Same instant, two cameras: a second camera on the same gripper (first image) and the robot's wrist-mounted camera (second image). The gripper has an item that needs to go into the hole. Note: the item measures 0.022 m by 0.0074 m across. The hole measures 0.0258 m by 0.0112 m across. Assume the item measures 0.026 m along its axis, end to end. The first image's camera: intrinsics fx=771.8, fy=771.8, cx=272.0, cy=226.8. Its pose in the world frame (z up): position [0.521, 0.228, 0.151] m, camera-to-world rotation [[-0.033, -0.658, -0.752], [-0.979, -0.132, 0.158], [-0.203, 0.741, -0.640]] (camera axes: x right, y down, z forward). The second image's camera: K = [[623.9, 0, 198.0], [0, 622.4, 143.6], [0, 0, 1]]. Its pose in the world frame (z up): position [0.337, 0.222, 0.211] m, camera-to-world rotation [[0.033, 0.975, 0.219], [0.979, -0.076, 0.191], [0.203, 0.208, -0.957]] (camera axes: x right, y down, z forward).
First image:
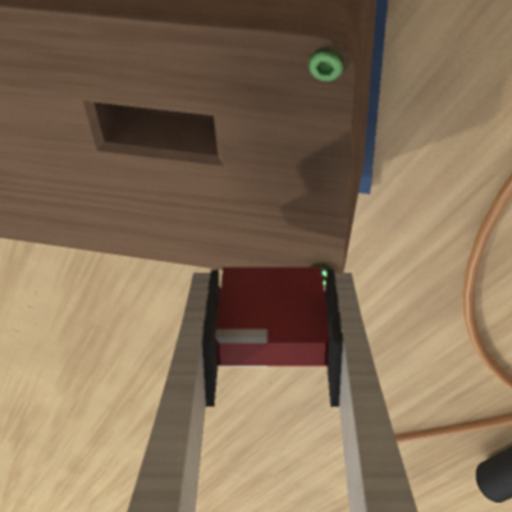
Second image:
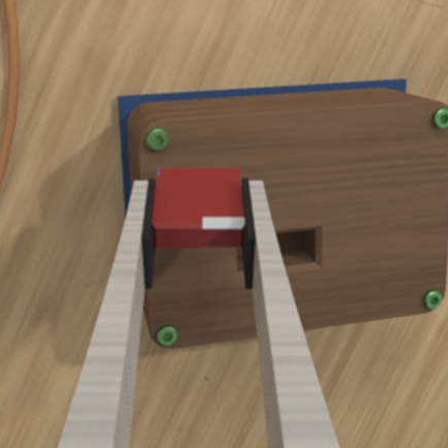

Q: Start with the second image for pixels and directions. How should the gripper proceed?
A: Tilt the item's tail end 11 degrees right and 18 degrees up in the image, pivoting on its leading end. Move the item 27.4 mm right and 28.5 mm down in the image. Then push it straight in.

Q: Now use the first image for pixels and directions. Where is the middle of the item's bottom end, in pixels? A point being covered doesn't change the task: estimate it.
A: (272, 278)

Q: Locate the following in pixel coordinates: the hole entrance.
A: (154, 133)

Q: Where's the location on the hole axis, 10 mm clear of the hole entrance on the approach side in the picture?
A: (139, 166)

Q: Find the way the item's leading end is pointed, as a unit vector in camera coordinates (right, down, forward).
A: [0.00, -0.51, 0.86]

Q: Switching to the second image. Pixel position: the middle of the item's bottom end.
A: (198, 177)

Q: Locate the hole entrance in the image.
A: (278, 252)

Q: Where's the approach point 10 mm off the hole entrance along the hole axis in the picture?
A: (289, 264)

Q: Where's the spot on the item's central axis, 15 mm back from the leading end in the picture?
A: (198, 210)

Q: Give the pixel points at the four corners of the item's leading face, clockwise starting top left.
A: (161, 168), (235, 168), (235, 185), (161, 185)

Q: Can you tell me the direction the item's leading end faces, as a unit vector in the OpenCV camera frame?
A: [0.00, -0.51, 0.86]

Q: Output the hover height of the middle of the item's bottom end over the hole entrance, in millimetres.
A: 10.9

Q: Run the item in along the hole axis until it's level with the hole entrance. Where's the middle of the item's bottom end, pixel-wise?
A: (190, 167)

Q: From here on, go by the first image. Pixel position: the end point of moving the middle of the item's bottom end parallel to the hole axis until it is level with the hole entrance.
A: (282, 241)
